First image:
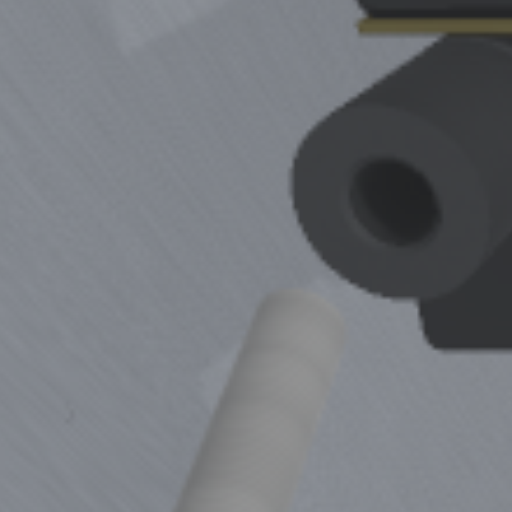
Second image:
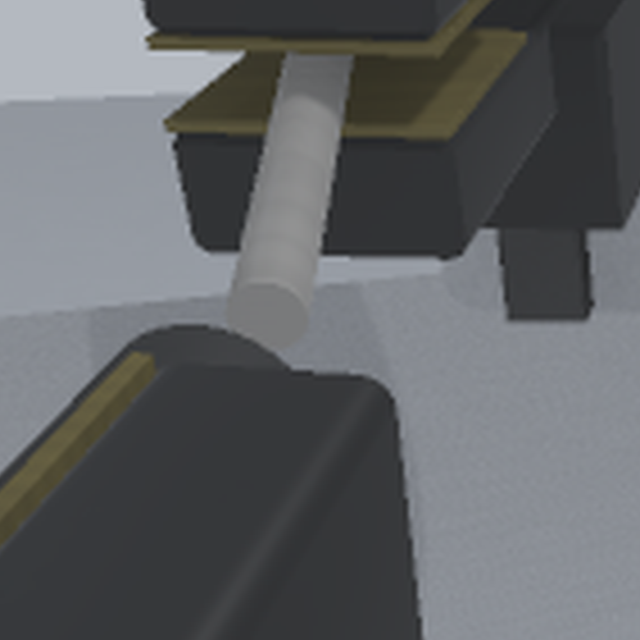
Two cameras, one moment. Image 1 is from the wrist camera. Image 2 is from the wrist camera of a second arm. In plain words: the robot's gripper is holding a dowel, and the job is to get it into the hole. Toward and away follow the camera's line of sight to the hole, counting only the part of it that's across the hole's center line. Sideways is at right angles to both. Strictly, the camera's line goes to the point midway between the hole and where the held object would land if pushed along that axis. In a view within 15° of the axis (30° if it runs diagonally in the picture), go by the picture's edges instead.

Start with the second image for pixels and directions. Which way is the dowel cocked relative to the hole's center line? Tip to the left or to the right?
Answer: Right
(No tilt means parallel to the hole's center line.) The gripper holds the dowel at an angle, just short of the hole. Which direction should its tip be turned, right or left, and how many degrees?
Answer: Left, 14 degrees
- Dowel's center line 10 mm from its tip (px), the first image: (261, 432)
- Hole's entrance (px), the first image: (390, 205)
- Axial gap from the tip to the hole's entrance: 15 mm
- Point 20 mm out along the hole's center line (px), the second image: (330, 280)
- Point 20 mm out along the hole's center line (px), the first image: (262, 317)
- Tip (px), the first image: (301, 326)
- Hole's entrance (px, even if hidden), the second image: (214, 427)
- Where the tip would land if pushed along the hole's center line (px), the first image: (391, 243)
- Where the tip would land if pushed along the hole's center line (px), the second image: (171, 431)
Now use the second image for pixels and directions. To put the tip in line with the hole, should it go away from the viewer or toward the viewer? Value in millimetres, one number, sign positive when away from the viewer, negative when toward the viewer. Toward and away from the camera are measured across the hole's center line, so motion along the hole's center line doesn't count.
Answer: -2
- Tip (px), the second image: (267, 316)
